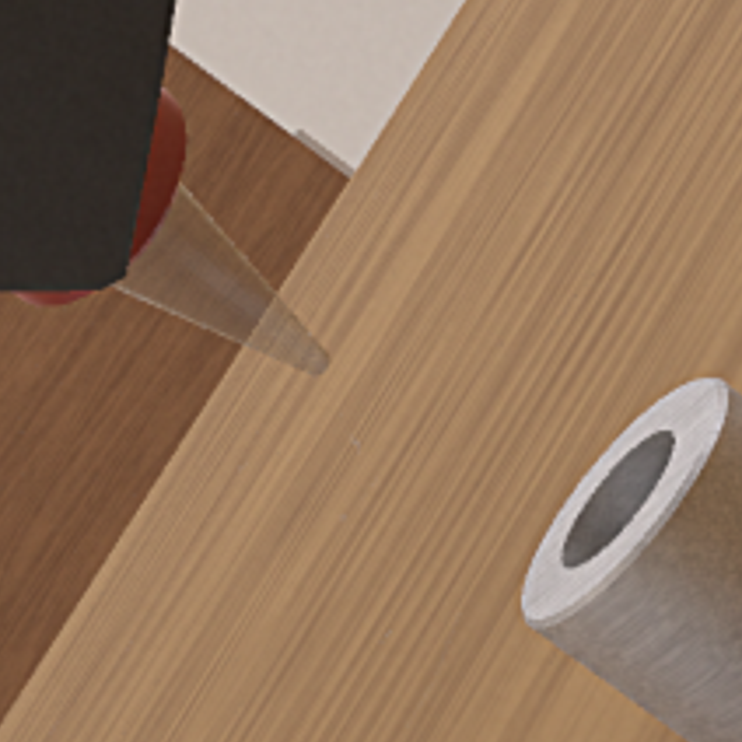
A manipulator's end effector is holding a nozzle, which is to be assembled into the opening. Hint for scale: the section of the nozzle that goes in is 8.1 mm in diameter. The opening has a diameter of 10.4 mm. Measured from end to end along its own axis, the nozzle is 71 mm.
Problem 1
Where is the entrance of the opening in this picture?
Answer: [616, 499]
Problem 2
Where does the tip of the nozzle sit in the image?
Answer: [319, 364]
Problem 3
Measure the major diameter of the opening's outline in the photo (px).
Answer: 173 px
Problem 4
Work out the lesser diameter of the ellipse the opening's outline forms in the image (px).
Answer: 48 px
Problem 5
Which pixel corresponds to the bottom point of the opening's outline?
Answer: [563, 567]
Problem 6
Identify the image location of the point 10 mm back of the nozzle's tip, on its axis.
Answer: [216, 287]
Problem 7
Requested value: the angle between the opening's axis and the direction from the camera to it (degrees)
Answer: 74 deg
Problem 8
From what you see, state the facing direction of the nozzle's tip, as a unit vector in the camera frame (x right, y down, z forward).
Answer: [0.69, 0.35, 0.63]
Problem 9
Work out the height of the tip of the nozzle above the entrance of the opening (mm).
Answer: 19.5 mm
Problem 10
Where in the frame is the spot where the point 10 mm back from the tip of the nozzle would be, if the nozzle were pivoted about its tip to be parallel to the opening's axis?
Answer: [188, 268]
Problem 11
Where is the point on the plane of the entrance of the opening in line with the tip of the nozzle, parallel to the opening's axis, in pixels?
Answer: [567, 545]
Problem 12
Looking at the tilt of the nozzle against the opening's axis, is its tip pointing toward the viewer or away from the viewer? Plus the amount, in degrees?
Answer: away, 32 deg
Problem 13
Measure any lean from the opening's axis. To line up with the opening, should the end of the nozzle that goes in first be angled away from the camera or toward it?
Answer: toward
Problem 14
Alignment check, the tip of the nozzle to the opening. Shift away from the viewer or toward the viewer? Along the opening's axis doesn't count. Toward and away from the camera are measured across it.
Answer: toward
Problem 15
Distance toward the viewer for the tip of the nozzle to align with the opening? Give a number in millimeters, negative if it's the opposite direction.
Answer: 2.4
